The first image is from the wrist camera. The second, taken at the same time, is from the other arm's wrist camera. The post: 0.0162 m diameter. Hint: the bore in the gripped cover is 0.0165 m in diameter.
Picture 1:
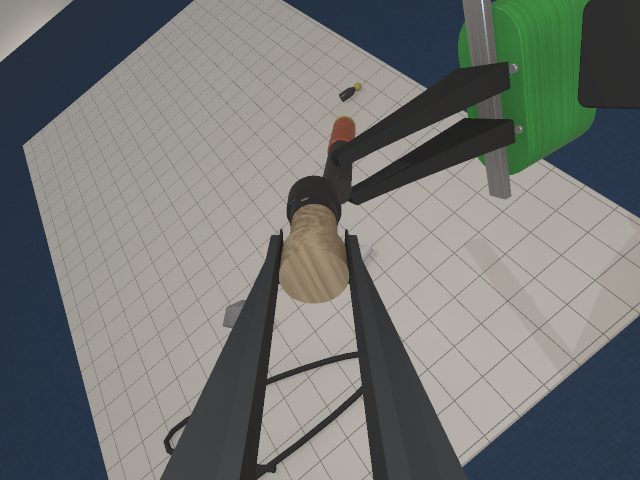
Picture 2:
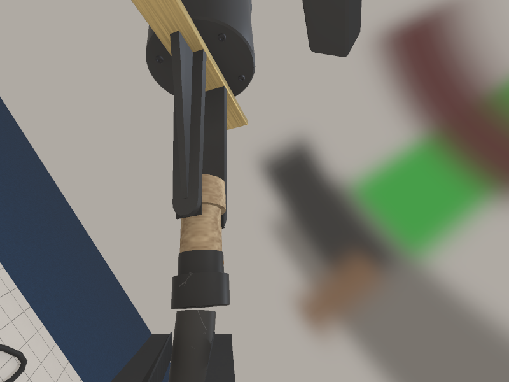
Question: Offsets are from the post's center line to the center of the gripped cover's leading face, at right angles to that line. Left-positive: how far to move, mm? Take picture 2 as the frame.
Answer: 1.8 mm
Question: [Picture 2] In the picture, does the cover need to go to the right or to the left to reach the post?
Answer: It needs to go to the left.
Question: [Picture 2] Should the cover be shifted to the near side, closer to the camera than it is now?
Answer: Yes
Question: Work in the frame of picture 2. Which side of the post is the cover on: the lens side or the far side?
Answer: the far side
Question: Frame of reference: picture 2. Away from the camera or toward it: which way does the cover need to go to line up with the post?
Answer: toward
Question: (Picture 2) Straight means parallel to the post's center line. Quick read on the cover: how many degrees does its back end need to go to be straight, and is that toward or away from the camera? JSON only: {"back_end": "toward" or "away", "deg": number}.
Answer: {"back_end": "away", "deg": 5}
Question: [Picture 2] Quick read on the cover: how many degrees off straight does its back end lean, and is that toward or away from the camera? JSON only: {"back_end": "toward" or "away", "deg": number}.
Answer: {"back_end": "toward", "deg": 5}
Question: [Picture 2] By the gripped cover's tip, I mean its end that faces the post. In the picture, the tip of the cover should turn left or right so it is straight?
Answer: left
